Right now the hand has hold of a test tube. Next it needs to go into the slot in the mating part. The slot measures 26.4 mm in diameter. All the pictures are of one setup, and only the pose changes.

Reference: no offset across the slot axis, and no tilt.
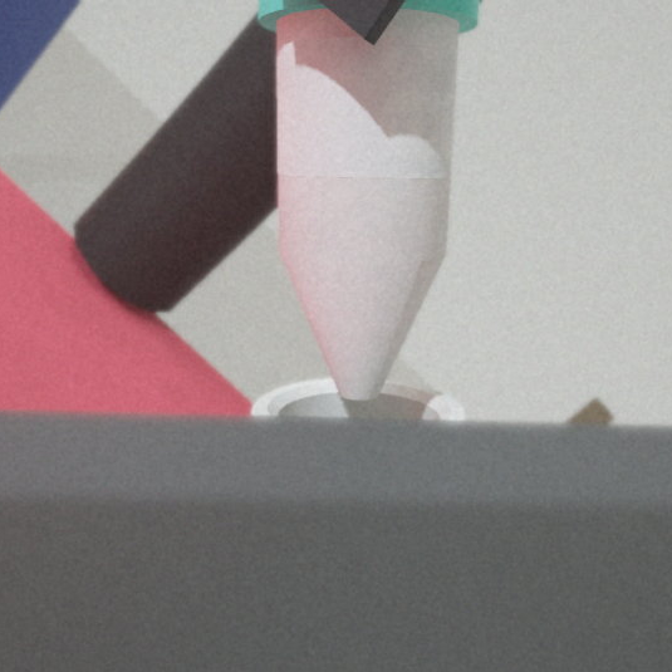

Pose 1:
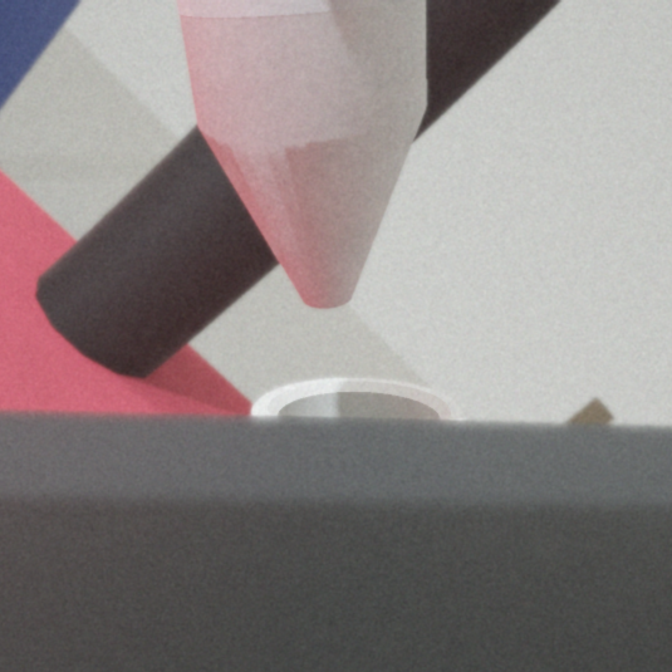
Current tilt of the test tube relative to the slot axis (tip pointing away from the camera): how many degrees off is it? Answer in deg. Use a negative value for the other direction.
15

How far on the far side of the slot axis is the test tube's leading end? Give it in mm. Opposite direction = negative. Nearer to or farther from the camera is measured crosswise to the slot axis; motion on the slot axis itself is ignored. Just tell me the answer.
-20.1

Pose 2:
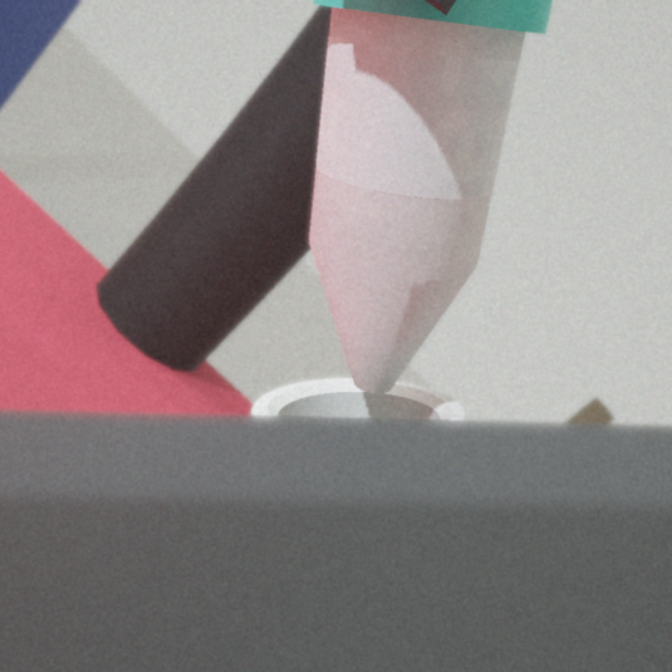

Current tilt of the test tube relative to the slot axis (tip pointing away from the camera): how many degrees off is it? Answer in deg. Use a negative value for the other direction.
10

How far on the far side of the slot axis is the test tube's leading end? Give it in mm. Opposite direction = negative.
2.7

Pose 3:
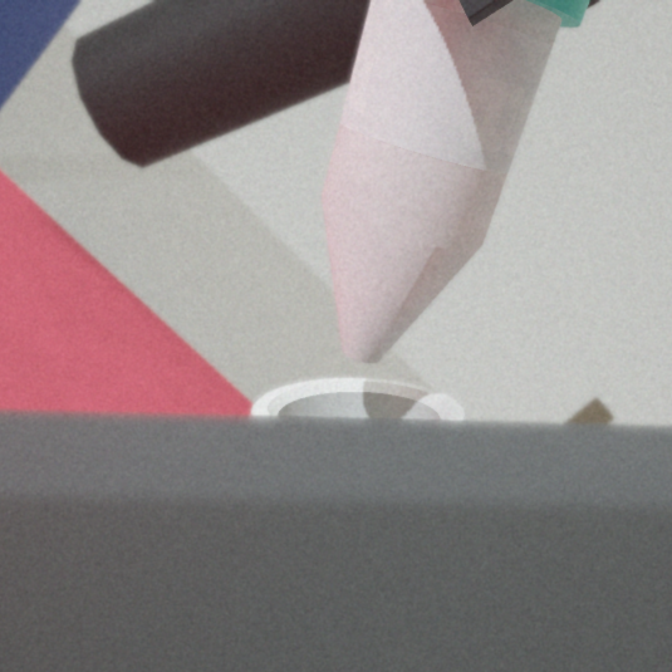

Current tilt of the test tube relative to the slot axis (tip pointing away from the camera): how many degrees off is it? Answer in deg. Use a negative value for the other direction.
7

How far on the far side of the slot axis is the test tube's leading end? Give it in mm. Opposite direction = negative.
3.6
